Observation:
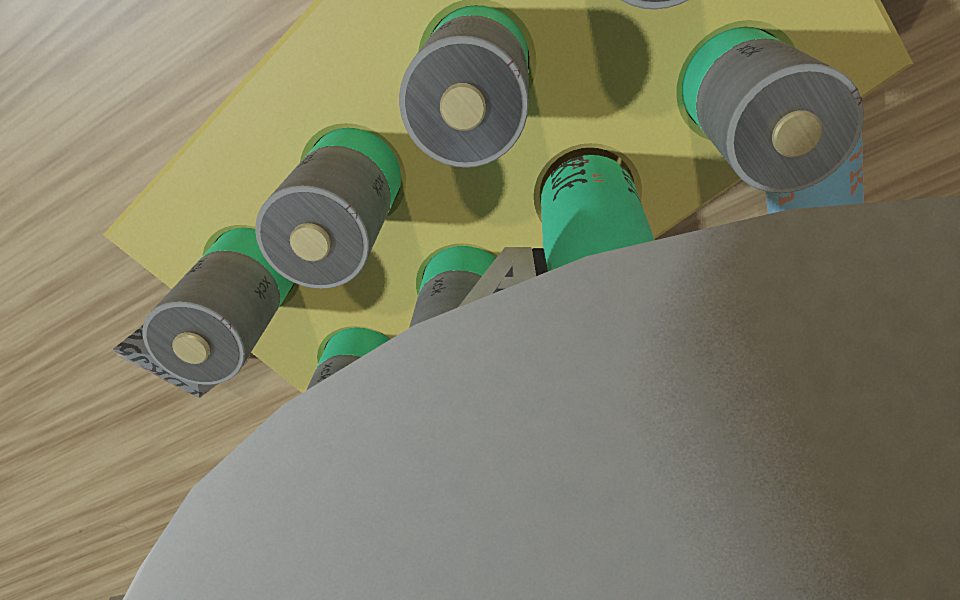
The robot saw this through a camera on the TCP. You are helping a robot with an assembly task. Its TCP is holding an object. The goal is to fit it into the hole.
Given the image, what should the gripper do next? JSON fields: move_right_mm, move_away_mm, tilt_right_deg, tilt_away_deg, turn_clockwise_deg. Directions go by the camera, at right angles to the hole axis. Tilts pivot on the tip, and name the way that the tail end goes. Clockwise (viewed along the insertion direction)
{"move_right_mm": 0.0, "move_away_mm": 0.0, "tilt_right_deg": 0, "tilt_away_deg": -1, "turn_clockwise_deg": 0}
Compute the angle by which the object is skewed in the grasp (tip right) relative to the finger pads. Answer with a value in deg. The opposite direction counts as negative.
3
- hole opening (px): [587, 195]
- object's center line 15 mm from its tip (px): [594, 234]
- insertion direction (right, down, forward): [0.05, -0.52, 0.85]
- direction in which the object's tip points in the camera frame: [0.06, -0.53, 0.85]
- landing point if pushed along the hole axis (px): [587, 195]
